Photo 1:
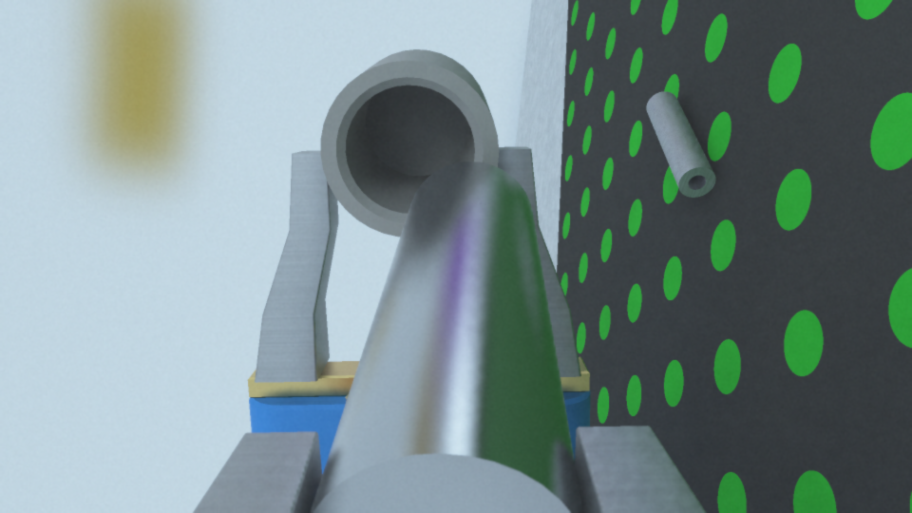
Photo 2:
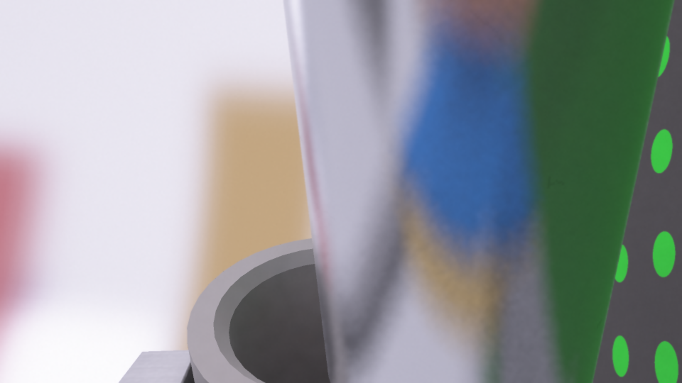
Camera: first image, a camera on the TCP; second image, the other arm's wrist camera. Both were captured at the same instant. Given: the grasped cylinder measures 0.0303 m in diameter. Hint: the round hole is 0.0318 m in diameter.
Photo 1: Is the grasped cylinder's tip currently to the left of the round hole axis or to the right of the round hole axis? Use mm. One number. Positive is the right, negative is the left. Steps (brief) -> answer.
Leading end at (470, 222), round hole at (409, 152)
Gap along the axis ≈ 5.3 mm
Pushed straight in, it lands at (470, 216)
Its miss has a component of 60.1 px to the right
Scale that way ≈ 4.06 px/mm
Offset = 60.1 / 4.06 = 14.8 mm
Answer: 14.8
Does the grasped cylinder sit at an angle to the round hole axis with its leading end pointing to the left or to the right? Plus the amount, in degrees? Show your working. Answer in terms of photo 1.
Leading end at (470, 222)
50 mm back along its center line: (463, 318)
If it were straight, that would be at (477, 303)
The difference has a component of 13.9 px to the left
At about 5.64 px/mm, that's 13.9 / 5.64 = 2.5 mm
Its back end leans asin(2.5 / 50) = 3° that way, so its leading end points to the right
Answer: right, 3 degrees
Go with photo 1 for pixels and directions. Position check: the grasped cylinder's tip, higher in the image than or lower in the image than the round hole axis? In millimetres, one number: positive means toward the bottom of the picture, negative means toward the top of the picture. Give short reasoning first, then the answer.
Leading end at (470, 222), round hole at (409, 152)
Gap along the axis ≈ 5.3 mm
Pushed straight in, it lands at (470, 216)
Its miss has a component of 63.2 px toward the bottom of the picture
Scale that way ≈ 3.96 px/mm
Offset = 63.2 / 3.96 = 16.0 mm
Answer: 16.0
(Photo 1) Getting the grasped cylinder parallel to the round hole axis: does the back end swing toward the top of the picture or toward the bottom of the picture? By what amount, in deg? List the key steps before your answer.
Leading end at (470, 222)
50 mm back along its center line: (463, 318)
If it were straight, that would be at (477, 303)
The difference has a component of 15.3 px toward the bottom of the picture
At about 5.18 px/mm, that's 15.3 / 5.18 = 3.0 mm
Its back end leans asin(3.0 / 50) = 3° that way, so its leading end points toward the top of the picture
Answer: up, 3 degrees
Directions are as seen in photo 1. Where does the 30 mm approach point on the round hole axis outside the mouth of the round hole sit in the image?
(401, 181)
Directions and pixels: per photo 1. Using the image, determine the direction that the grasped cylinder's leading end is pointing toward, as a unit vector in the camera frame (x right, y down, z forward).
[0.05, -0.39, 0.92]
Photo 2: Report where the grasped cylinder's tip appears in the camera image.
(452, 351)
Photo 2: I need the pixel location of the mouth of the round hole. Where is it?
(333, 307)
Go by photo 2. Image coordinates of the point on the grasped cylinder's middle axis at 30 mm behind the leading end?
(460, 115)
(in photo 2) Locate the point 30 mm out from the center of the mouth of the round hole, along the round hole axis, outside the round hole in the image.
(325, 117)
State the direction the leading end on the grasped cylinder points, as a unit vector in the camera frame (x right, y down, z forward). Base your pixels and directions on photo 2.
[0.08, 0.88, 0.47]
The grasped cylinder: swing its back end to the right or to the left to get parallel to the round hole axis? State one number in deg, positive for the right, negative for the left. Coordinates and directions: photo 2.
3
